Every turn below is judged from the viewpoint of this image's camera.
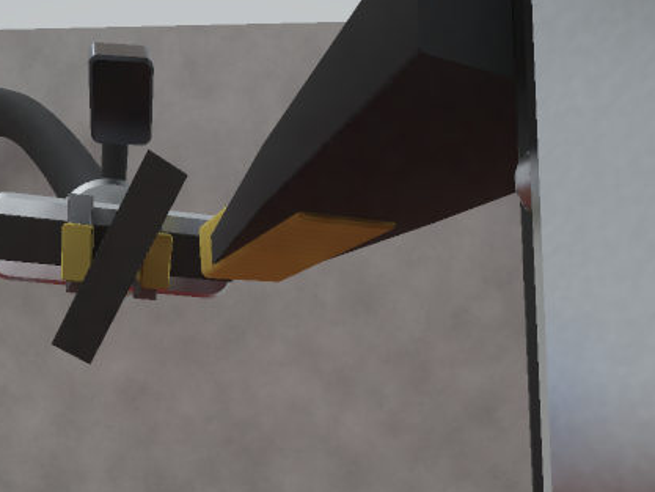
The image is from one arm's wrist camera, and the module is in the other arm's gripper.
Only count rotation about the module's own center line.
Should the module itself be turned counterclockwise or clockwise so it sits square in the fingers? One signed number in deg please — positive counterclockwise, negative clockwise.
+24
